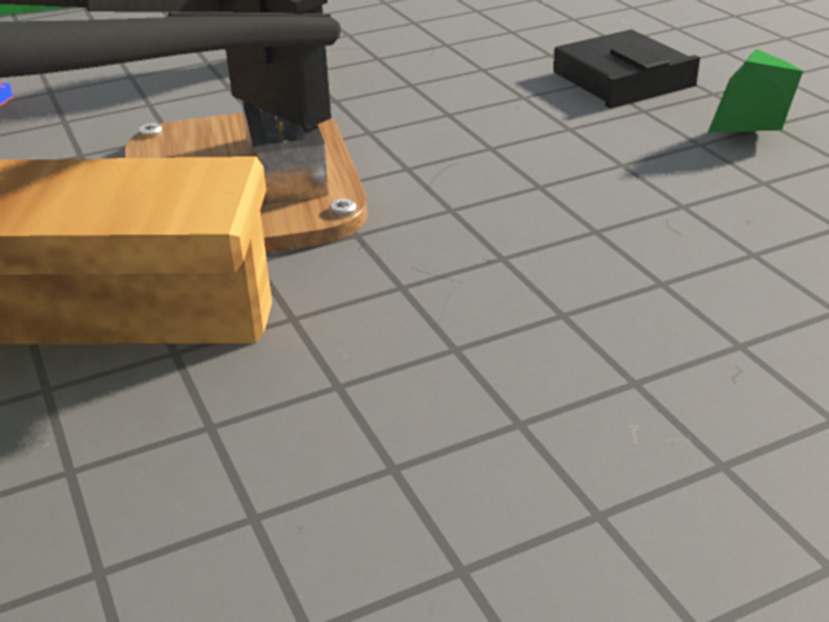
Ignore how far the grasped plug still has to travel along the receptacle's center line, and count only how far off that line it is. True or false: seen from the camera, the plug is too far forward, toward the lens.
False

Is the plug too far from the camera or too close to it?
Too far from the camera, by 1.8 mm.

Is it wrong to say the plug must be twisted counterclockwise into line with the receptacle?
Yes
